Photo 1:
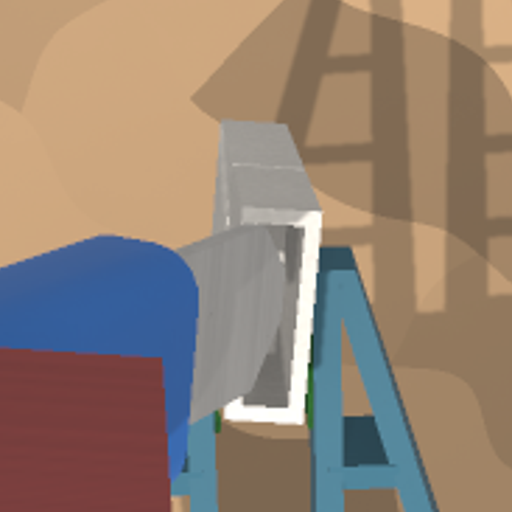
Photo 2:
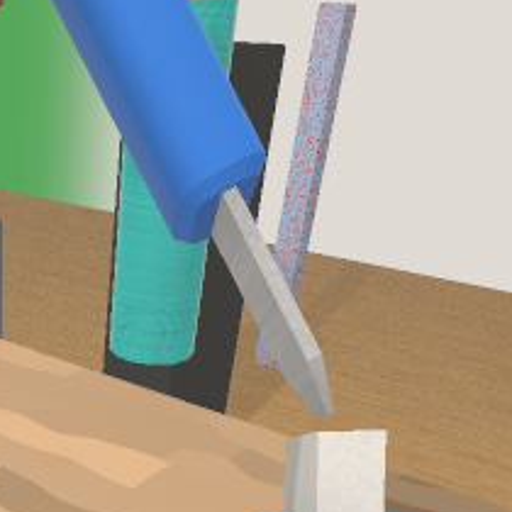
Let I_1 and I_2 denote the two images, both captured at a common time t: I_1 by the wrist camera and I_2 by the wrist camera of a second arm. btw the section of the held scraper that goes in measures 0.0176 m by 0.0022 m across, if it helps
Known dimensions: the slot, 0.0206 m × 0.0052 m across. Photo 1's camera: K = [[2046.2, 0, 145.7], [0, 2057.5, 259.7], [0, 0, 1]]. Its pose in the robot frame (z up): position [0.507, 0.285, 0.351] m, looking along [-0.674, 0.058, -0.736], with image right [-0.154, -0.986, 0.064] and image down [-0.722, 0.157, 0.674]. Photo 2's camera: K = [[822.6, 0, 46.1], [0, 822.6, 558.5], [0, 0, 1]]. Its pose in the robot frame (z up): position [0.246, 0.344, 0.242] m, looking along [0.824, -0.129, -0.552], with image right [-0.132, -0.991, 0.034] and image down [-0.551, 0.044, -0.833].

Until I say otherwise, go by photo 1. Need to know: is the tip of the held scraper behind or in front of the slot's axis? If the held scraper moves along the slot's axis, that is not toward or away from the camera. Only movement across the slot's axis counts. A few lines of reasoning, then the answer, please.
Photo 1: tip at [278, 293], slot at [273, 317]
Photo 2: tip at [326, 414], slot at [330, 435]
Let g be the gap along the axis, d the offset away from photo 1's camera, and s the offset to the right in photo 1
s ≈ 1.2 mm
In photo 1 it looks -2.2 mm out along the axis: 0.29 g + 0.96 d - 0.01 s = -2.2
In photo 2 it looks 3.1 mm out along the axis: 1.0 g + 0.04 d - 0.03 s = 3.1
Solving: g = 3.3 mm, d = -3.3 mm
Answer: in front
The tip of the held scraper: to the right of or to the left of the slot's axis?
right
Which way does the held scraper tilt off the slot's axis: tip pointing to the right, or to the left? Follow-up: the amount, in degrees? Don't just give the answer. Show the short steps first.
Tip at [278, 293]
20 mm back along its center line: [199, 330]
If it were straight, that would be at [293, 348]
The difference has a component of 86.4 px to the left
At about 10.19 px/mm, that's 86.4 / 10.19 = 8.5 mm
Its rear end leans asin(8.5 / 20) = 25° that way, so its tip points to the right
Answer: right, 25°
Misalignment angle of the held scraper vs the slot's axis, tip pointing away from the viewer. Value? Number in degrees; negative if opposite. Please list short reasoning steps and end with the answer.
Tip at [278, 293]
20 mm back along its center line: [199, 330]
If it were straight, that would be at [293, 348]
The difference has a component of 35.0 px toward the viewer
At about 9.8 px/mm, that's 35.0 / 9.8 = 3.6 mm
Its rear end leans asin(3.6 / 20) = 10° that way, so its tip points away from the viewer
Answer: 10
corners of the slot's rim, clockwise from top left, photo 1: [257, 223], [305, 226], [288, 408], [241, 405]
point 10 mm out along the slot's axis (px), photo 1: [279, 343]
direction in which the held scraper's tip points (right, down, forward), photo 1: [0.45, -0.16, 0.88]
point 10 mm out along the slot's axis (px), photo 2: [332, 366]
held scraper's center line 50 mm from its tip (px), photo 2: [175, 118]
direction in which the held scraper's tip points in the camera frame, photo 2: [0.46, 0.89, 0.01]
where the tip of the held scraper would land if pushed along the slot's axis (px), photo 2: [325, 436]
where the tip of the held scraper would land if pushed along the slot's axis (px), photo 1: [276, 285]
